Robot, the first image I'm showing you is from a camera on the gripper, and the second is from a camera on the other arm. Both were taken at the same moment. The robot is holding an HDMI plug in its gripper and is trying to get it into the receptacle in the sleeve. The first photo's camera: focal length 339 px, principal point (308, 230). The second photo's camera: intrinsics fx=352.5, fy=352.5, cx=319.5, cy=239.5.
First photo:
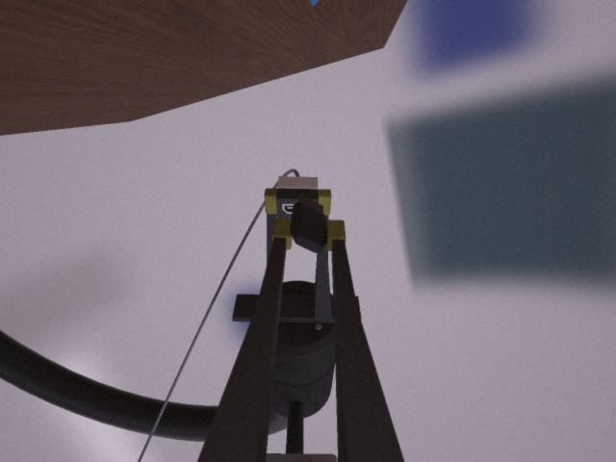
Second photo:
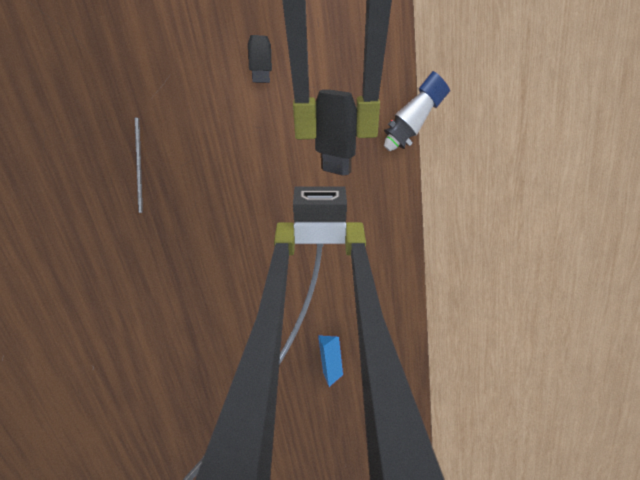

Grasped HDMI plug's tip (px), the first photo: (309, 202)
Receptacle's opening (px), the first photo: (297, 209)
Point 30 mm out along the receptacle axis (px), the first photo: (295, 246)
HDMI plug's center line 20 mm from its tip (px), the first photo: (308, 225)
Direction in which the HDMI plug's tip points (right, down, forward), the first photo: [0.02, -0.62, 0.78]
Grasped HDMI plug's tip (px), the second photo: (335, 171)
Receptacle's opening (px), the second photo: (319, 195)
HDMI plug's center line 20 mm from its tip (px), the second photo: (335, 127)
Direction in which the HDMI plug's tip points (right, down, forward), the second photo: [0.02, 0.78, 0.62]
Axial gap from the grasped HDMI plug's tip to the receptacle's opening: 6.4 mm
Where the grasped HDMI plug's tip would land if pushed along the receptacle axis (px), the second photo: (334, 183)
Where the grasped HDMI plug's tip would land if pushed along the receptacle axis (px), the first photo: (309, 195)
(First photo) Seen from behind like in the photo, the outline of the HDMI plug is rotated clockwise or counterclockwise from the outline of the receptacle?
clockwise
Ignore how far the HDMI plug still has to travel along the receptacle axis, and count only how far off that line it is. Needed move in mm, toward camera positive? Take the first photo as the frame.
-9.4 mm
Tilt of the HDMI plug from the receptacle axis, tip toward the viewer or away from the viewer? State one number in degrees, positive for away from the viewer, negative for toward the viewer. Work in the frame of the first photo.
3
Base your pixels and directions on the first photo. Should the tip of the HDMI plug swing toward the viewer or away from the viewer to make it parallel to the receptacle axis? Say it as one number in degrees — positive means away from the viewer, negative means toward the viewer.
-3
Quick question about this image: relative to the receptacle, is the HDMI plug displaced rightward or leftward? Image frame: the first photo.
It's displaced rightward.
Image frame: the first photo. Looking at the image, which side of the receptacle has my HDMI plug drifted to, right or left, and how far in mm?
Right, 6.7 mm
